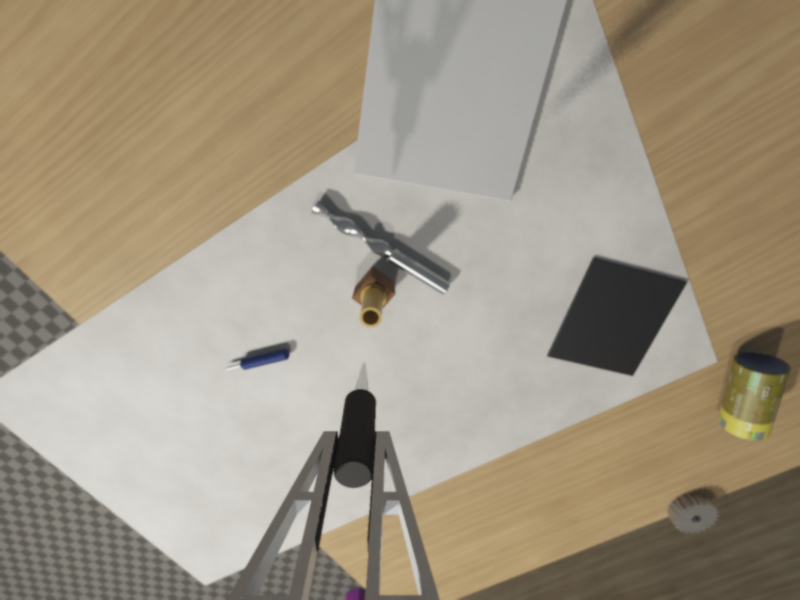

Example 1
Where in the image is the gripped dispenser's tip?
(364, 363)
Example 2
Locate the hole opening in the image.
(370, 317)
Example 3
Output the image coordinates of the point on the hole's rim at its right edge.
(378, 318)
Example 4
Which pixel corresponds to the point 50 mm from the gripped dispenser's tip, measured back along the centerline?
(357, 432)
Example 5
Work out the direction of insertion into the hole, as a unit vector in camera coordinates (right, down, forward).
[0.00, -0.40, 0.92]
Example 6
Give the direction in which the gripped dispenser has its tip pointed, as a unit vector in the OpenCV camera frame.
[-0.03, -0.38, 0.93]
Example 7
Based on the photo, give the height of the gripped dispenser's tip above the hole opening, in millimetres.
54.0 mm
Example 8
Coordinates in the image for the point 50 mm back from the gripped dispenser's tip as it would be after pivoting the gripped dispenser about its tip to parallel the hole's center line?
(354, 435)
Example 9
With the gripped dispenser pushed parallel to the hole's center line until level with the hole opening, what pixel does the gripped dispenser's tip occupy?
(370, 315)
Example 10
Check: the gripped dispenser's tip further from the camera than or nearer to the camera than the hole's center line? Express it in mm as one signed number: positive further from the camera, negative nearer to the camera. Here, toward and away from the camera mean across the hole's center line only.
-1.4
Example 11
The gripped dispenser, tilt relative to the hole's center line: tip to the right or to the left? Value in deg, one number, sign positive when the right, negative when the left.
-1.2
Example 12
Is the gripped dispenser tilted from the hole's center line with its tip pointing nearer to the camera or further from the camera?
further
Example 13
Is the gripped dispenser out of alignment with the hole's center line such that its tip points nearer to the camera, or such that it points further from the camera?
further
